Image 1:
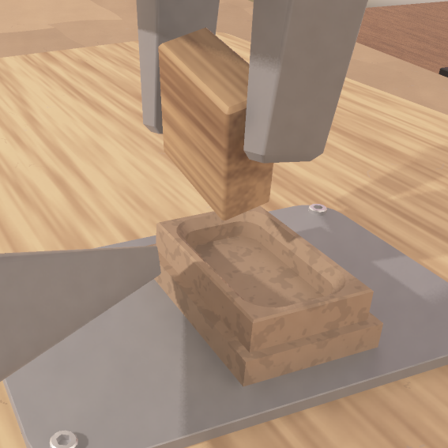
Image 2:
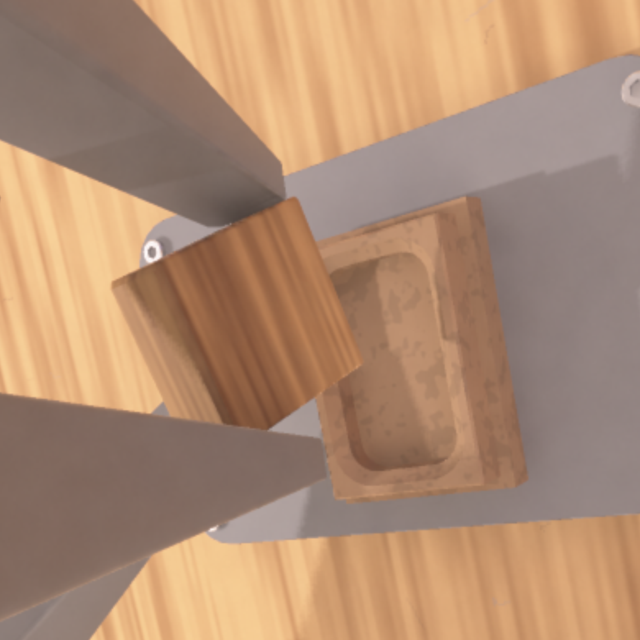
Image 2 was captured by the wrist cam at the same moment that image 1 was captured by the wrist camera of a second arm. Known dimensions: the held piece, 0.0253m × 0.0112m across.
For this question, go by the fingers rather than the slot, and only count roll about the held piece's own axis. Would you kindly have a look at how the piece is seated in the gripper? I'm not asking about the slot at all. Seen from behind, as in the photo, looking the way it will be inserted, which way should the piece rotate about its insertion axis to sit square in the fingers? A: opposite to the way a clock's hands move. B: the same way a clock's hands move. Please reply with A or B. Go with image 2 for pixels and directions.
A
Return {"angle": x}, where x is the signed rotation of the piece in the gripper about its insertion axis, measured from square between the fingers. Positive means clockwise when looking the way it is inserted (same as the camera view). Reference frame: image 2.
{"angle": 5}
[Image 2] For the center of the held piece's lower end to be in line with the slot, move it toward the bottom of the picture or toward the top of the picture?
Down
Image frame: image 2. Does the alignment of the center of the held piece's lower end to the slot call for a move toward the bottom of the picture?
Yes
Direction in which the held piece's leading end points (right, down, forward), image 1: [0.12, 0.67, 0.74]
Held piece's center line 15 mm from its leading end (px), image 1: [215, 122]
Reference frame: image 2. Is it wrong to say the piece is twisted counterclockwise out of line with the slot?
No
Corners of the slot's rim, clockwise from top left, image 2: [310, 274], [417, 244], [456, 463], [349, 476]
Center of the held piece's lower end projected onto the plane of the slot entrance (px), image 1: [210, 226]
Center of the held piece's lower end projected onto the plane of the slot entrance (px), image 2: [348, 285]
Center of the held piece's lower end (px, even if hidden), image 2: [307, 288]
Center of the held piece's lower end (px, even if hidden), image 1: [214, 176]
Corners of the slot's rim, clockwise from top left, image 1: [178, 226], [251, 210], [344, 283], [259, 305]
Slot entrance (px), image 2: [381, 366]
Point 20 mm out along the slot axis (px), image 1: [264, 163]
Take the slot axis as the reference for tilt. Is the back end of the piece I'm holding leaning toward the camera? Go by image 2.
No.
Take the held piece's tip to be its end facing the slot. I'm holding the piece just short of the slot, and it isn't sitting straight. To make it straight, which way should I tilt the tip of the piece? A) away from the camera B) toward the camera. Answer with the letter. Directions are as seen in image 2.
A
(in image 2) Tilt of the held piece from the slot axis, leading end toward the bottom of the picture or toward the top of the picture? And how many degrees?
17 degrees up
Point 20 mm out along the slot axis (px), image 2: [314, 382]
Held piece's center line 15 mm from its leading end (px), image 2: [240, 327]
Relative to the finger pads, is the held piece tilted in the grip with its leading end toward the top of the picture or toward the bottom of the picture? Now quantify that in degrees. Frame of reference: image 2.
26 degrees up
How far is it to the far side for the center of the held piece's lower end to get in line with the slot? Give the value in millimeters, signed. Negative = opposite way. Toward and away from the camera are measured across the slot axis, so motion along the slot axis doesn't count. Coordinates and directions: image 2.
-3.8
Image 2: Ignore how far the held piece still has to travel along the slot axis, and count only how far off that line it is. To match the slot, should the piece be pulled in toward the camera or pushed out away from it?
Pulled in
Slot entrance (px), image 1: [254, 252]
